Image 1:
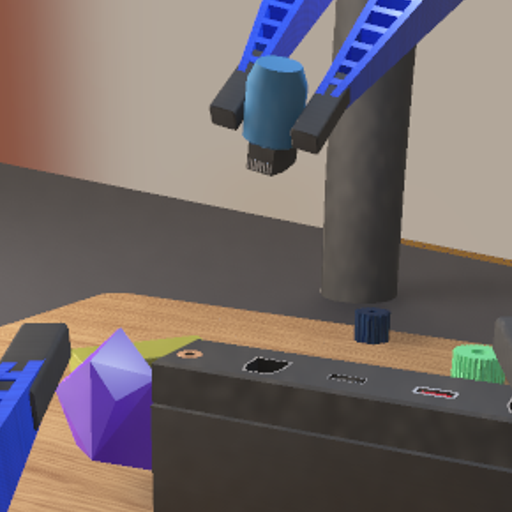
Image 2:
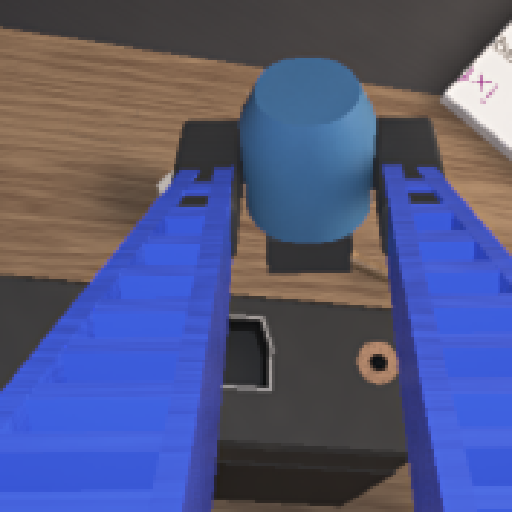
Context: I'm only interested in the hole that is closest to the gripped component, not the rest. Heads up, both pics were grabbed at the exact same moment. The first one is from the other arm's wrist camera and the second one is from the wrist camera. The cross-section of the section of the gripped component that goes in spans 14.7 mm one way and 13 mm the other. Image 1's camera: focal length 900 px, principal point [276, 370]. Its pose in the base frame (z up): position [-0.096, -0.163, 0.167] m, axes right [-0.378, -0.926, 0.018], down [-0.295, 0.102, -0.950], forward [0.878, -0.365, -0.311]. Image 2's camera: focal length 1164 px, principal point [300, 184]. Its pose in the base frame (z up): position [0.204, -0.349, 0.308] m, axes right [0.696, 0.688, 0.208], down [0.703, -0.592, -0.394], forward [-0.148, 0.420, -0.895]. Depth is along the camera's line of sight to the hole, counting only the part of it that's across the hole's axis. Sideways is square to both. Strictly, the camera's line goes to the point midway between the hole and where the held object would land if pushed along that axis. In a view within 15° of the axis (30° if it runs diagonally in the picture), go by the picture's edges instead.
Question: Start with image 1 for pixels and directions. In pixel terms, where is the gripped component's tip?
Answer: [268, 165]

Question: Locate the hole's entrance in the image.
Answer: [265, 366]

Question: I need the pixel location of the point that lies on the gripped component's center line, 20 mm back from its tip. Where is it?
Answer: [275, 106]

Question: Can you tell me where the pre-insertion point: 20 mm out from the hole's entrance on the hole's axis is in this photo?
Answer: [266, 310]

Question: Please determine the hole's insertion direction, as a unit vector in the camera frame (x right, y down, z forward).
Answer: [-0.02, 0.95, 0.31]

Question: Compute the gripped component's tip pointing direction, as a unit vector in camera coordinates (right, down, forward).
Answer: [-0.11, 0.79, 0.61]

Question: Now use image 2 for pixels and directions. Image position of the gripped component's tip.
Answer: [308, 236]

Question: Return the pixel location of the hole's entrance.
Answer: [239, 351]

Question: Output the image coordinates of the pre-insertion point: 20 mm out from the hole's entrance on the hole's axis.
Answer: [255, 325]

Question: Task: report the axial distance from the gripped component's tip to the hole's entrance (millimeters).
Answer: 69.3 mm

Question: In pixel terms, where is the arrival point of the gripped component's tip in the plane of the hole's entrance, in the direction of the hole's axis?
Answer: [238, 351]

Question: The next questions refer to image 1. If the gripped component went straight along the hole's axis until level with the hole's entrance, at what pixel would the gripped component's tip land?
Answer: [265, 366]

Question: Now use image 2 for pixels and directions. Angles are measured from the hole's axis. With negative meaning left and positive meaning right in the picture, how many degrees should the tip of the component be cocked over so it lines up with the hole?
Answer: -19°

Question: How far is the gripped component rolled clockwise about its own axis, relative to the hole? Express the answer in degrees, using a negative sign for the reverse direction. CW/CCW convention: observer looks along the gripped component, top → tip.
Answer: 0

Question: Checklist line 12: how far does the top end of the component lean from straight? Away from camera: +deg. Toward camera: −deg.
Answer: 8°

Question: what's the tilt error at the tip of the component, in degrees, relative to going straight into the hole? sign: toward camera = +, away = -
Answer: +8°
